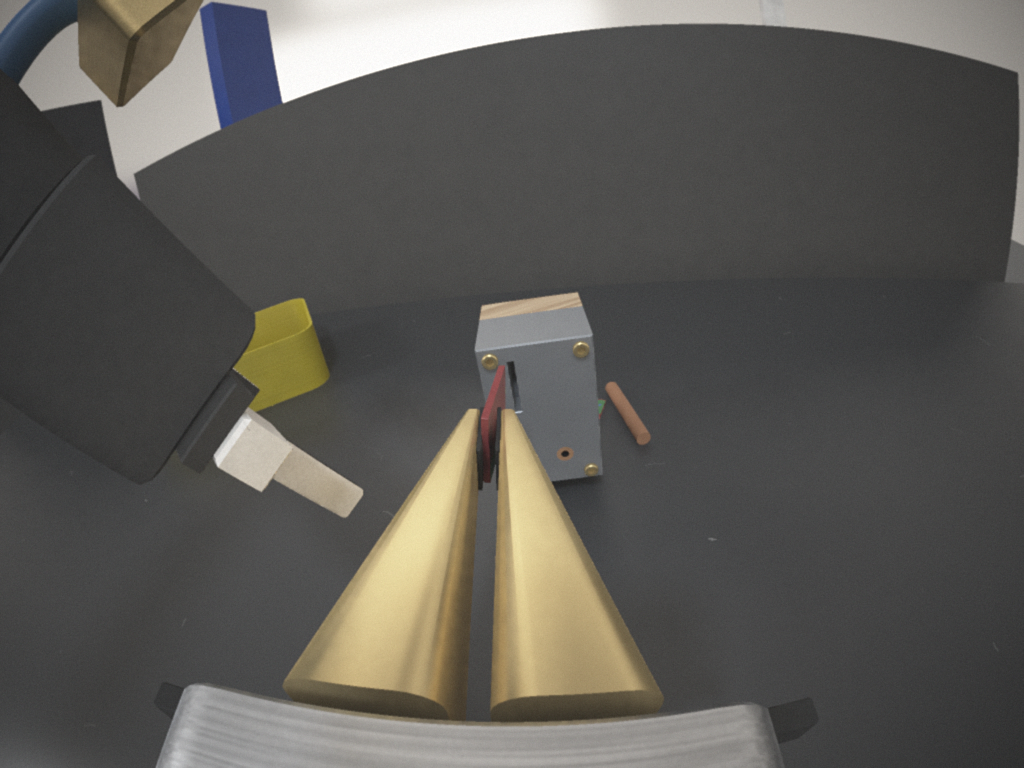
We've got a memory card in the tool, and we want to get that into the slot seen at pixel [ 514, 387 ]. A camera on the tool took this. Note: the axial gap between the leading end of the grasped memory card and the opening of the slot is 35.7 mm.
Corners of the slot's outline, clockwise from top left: x=506, y=362, x=513, y=361, x=522, y=411, x=515, y=412
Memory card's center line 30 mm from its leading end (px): x=486, y=448
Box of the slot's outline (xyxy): [506, 361, 522, 412]
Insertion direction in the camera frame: [0.00, -0.49, 0.87]
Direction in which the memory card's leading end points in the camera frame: [0.14, -0.50, 0.86]
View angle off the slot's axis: 30 degrees
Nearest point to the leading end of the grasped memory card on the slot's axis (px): x=514, y=436
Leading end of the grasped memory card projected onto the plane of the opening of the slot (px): x=504, y=351
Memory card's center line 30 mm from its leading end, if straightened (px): x=500, y=448

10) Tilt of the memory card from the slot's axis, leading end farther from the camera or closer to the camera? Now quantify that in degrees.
Closer, 1 degree

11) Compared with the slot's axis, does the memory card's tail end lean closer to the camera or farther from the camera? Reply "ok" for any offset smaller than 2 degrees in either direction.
ok

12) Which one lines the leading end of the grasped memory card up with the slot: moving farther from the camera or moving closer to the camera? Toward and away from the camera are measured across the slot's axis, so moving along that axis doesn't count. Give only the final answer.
Farther

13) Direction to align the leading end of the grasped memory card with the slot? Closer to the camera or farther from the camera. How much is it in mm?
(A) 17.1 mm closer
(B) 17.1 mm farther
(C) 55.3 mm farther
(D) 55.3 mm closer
B

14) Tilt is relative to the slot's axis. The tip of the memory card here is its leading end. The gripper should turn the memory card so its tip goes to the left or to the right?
So the tip goes to the left.

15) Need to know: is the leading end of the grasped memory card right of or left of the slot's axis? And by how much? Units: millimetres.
Left, 4.6 mm

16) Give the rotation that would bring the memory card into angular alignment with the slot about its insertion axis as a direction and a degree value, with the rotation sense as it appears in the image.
anticlockwise 9 deg

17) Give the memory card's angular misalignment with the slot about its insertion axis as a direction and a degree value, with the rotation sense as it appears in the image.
clockwise 9 deg
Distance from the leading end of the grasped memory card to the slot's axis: 17.7 mm
